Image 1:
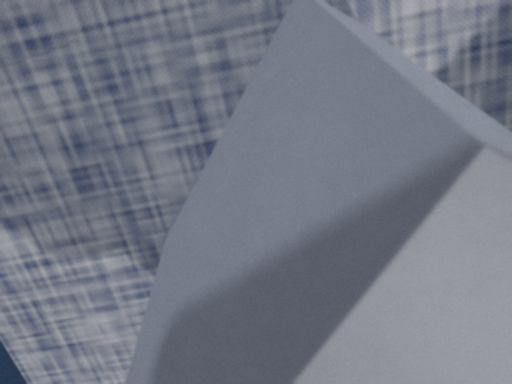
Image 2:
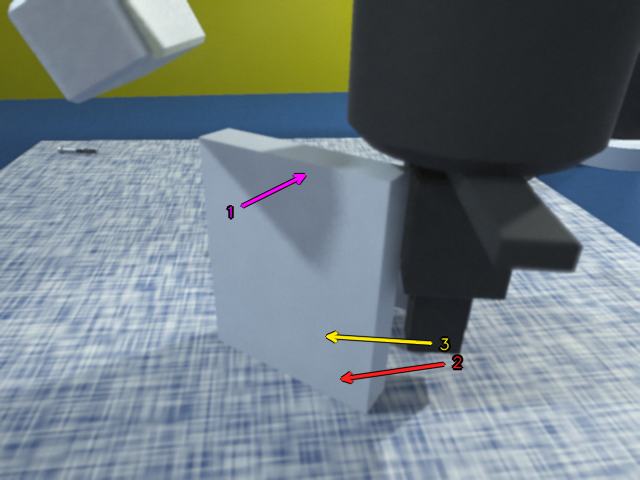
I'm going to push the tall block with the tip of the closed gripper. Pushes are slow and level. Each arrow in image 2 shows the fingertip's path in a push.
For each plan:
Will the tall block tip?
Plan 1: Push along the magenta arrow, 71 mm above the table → Yes
